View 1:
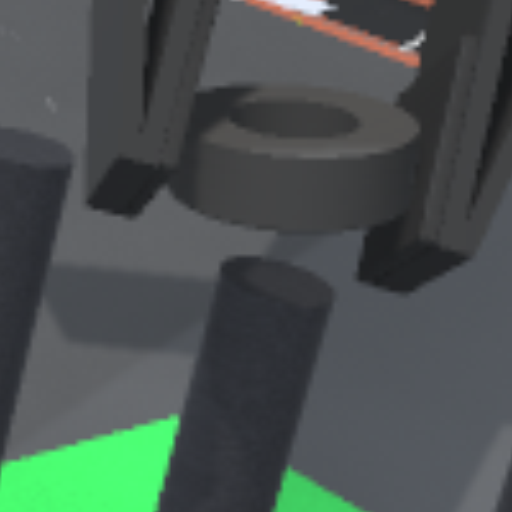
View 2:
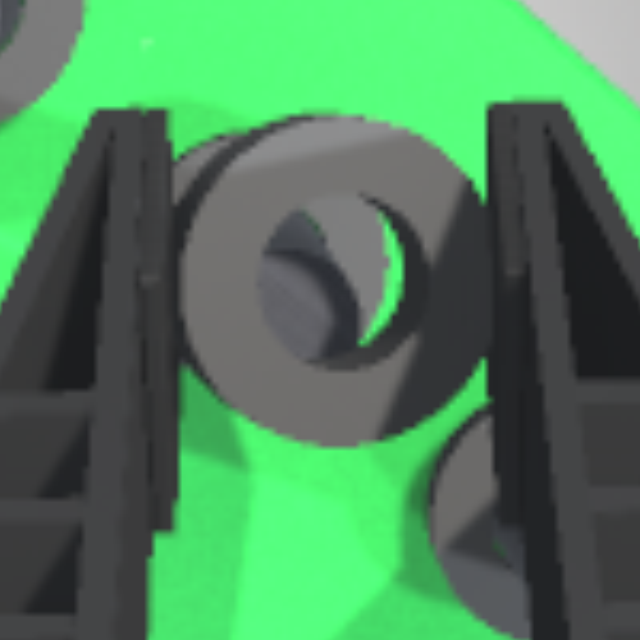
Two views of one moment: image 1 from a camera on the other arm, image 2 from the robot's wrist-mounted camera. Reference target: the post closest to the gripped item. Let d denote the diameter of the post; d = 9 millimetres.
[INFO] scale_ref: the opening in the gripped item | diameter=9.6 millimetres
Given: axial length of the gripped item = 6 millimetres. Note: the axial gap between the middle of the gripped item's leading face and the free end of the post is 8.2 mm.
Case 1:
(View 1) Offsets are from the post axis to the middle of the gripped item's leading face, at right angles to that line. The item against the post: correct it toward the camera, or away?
away
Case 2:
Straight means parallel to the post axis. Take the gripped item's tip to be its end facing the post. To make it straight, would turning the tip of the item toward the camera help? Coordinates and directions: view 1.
Yes
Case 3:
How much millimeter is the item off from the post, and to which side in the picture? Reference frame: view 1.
0.9 mm to the left
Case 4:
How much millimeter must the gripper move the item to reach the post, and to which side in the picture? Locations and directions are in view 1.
0.9 mm to the right
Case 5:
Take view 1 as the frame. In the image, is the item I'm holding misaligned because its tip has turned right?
Yes
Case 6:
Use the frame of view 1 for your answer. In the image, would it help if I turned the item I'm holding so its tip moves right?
No
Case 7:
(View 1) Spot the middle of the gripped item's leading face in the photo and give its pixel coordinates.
(289, 192)
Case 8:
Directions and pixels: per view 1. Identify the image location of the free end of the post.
(278, 280)
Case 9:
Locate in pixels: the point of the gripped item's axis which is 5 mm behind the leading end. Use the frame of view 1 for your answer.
(293, 126)
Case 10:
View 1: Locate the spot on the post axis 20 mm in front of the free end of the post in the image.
(347, 30)
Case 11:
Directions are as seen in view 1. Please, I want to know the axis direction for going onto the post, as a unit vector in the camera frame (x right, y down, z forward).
[-0.25, 0.92, 0.30]
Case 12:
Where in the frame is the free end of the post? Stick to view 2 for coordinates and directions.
(285, 326)
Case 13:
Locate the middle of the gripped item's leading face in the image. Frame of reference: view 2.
(318, 273)
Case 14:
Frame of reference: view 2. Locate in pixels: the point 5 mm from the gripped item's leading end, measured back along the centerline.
(341, 281)
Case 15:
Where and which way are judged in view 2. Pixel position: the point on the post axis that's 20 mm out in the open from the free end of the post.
(302, 371)
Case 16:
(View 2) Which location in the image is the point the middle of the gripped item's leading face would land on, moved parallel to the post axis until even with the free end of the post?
(310, 258)
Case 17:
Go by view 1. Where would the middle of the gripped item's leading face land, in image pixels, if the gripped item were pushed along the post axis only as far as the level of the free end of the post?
(261, 295)
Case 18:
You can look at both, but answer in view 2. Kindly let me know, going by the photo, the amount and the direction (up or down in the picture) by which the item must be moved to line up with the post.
Down, 3.9 mm
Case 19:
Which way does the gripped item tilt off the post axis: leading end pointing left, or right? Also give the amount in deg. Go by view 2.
Left, 11°
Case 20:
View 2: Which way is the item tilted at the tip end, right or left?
Left
